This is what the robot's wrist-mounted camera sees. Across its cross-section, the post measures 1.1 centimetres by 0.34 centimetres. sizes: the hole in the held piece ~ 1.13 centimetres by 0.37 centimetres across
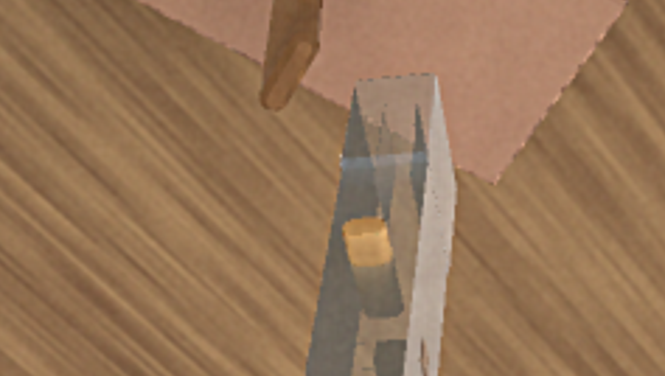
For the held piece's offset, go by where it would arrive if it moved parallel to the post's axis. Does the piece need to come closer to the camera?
Yes.

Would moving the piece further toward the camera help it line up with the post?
Yes

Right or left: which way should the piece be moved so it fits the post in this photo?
left

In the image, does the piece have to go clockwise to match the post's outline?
Yes.

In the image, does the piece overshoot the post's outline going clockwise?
No.

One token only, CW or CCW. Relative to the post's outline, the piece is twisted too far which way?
CCW

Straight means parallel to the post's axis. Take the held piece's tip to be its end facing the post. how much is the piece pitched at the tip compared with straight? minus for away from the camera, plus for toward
+11°

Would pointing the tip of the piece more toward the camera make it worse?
Yes

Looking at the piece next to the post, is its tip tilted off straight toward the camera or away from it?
Its tip is tilted off toward the camera.

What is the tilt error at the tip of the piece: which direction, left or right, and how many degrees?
Right, 6°

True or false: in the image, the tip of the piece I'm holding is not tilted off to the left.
True

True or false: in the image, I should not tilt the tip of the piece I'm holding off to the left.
False
